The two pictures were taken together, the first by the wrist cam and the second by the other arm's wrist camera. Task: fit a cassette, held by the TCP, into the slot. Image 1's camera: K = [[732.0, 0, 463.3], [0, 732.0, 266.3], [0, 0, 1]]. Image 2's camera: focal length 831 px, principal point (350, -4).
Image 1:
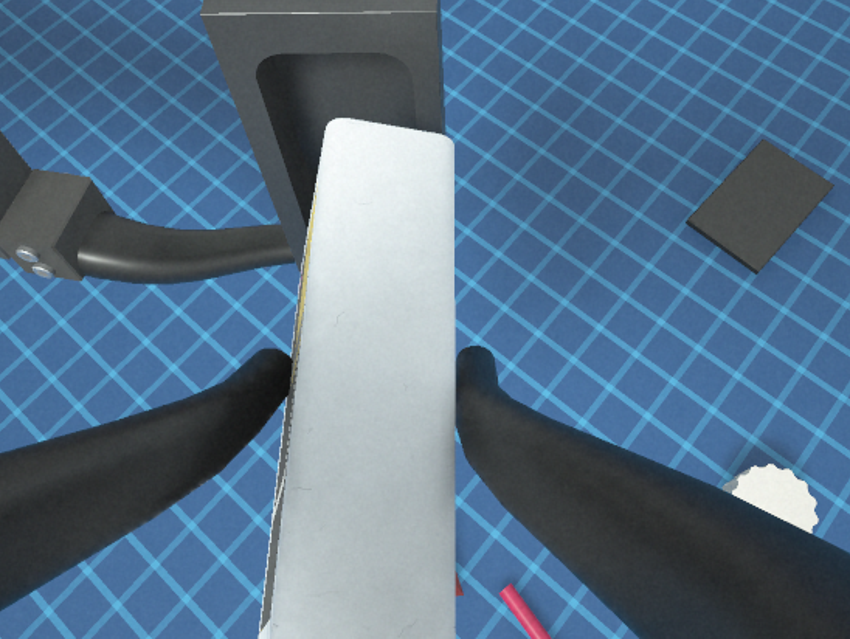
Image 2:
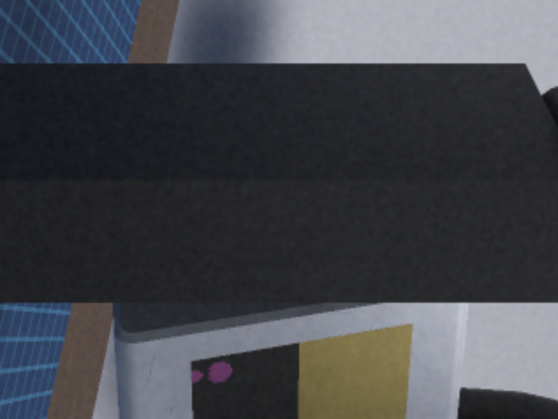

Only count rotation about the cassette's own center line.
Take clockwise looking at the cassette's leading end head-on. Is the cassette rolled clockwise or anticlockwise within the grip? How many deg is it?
anticlockwise, 16°

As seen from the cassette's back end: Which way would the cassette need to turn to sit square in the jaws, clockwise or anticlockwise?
anticlockwise

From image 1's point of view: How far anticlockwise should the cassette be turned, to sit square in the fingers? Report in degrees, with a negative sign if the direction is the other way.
16
